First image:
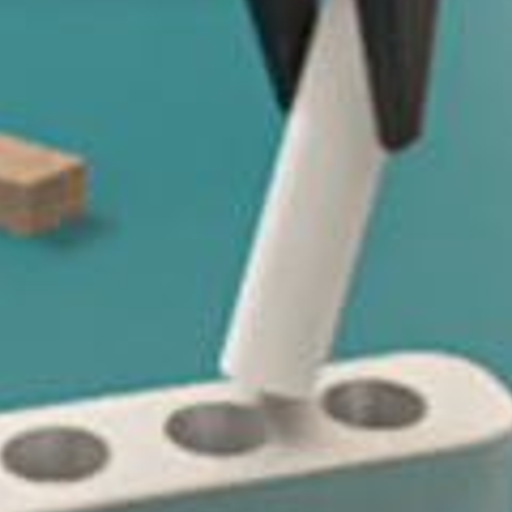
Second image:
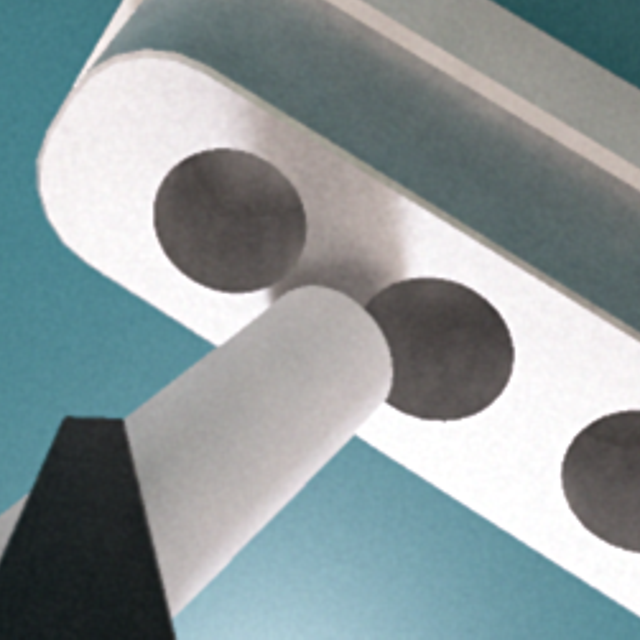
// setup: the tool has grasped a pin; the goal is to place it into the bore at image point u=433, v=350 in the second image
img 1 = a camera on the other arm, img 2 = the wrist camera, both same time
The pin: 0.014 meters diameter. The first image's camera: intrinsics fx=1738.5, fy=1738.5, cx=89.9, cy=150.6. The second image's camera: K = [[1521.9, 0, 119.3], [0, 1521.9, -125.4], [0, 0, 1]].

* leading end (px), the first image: (267, 379)
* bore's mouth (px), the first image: (218, 428)
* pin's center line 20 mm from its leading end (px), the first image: (305, 247)
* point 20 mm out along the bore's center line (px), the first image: (220, 300)
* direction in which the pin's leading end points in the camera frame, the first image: [-0.26, 0.96, 0.13]
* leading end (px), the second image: (326, 354)
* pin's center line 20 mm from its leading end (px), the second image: (224, 445)
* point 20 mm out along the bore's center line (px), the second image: (424, 465)
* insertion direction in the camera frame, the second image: [0.23, -0.20, 0.95]
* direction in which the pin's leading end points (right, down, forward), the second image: [0.56, -0.14, 0.82]
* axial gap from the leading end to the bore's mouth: 4 mm
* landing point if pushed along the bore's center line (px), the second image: (330, 335)
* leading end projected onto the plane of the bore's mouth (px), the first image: (266, 403)
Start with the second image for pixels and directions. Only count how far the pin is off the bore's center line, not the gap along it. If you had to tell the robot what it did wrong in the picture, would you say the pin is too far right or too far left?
I'd say it's too far left.
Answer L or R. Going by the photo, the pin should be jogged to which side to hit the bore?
R
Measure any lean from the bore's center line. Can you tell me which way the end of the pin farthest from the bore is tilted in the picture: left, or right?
Left
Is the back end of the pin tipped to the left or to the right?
left
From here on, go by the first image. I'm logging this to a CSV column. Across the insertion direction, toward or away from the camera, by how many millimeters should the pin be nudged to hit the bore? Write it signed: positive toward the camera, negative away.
8
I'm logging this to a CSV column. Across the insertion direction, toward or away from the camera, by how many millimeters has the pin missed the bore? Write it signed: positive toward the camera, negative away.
-8
